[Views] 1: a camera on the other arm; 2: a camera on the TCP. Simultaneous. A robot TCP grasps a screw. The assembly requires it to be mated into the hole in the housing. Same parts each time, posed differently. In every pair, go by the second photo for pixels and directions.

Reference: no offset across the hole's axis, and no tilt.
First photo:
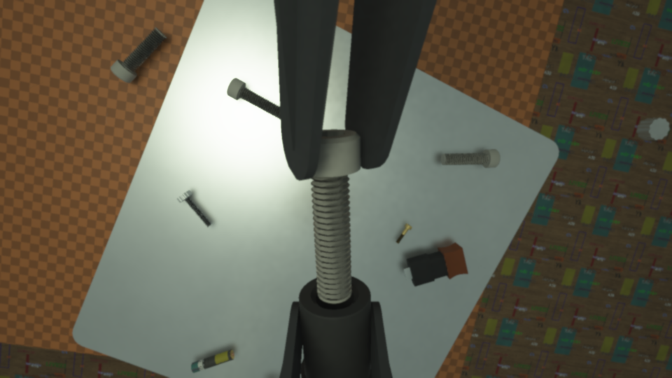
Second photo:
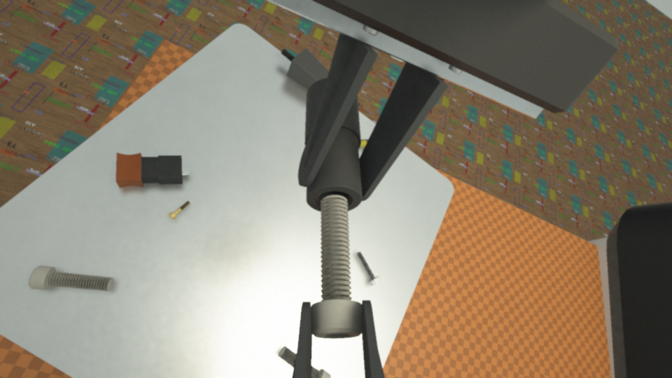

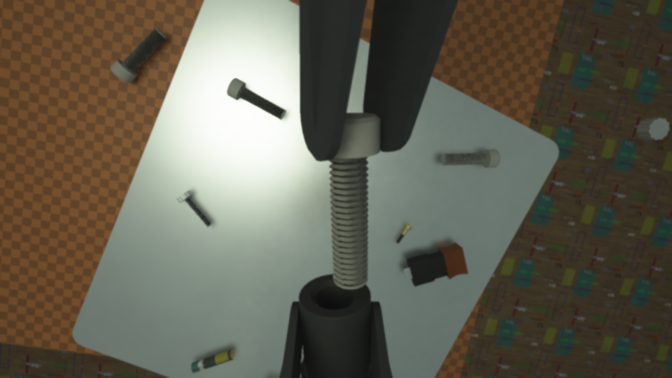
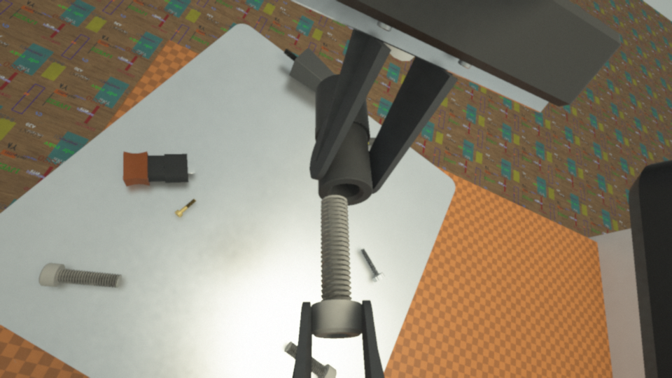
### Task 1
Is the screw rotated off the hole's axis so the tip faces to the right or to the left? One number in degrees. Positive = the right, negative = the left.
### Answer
0
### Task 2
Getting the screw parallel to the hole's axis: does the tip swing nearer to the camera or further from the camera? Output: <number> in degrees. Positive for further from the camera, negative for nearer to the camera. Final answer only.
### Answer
0
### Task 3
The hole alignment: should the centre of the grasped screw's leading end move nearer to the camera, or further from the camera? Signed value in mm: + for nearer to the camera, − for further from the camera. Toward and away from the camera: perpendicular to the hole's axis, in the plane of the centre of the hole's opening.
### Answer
-2.1
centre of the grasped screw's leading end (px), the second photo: (334, 201)

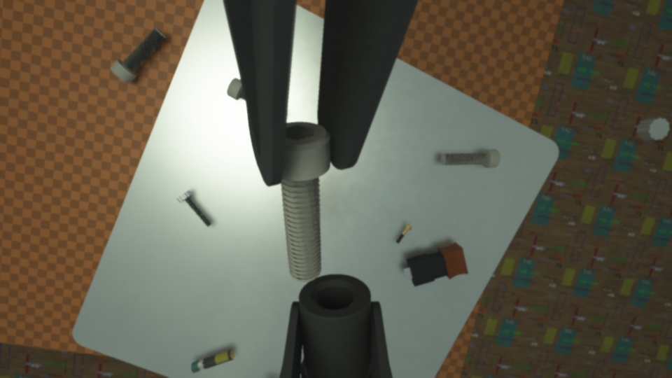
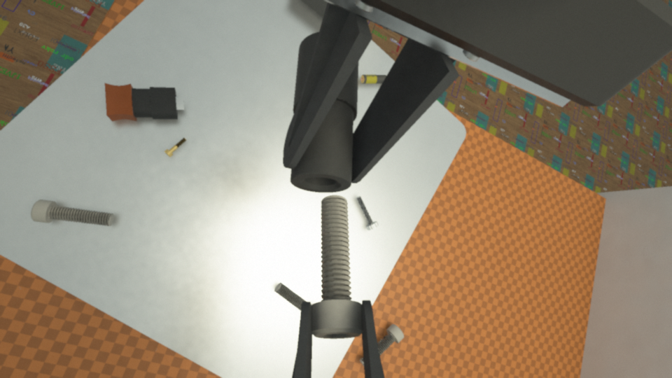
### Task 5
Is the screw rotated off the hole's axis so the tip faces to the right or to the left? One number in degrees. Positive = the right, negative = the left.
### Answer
-3
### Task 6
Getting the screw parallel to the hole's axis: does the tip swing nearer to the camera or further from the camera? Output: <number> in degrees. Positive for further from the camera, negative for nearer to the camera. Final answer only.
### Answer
-14
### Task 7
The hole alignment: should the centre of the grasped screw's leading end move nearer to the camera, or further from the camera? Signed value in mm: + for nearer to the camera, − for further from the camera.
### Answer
13.4
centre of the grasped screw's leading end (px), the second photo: (334, 201)

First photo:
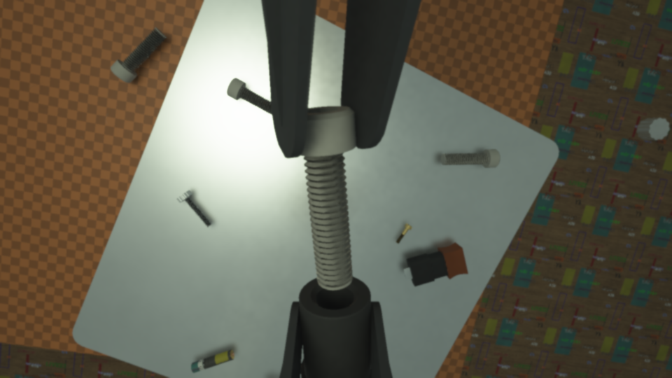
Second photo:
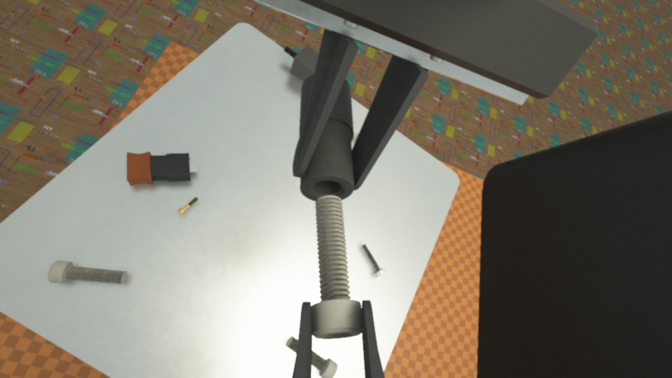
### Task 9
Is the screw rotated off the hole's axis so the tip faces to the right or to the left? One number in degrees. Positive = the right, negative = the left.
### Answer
-3
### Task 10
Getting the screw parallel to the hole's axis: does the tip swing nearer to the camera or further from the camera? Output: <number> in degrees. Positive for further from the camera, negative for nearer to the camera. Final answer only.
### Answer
-1
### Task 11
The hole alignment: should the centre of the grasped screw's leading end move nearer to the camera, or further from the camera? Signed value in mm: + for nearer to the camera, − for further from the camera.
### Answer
-2.6
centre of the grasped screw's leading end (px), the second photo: (328, 201)
